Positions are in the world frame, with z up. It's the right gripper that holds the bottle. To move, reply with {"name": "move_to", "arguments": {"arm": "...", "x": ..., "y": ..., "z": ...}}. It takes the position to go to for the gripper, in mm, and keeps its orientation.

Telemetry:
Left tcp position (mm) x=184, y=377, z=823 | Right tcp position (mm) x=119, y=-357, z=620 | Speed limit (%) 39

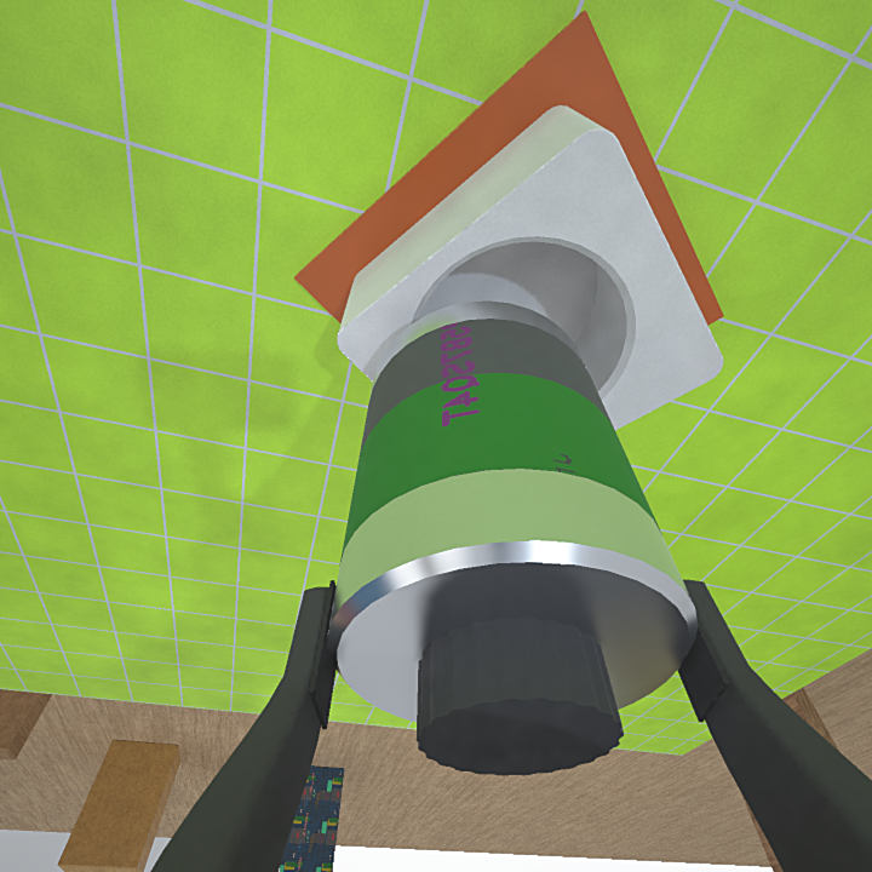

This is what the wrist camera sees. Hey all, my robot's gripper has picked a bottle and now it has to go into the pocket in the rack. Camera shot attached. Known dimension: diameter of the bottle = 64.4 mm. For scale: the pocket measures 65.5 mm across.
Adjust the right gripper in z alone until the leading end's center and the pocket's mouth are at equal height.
{"name": "move_to", "arguments": {"arm": "right", "x": 119, "y": -357, "z": 610}}
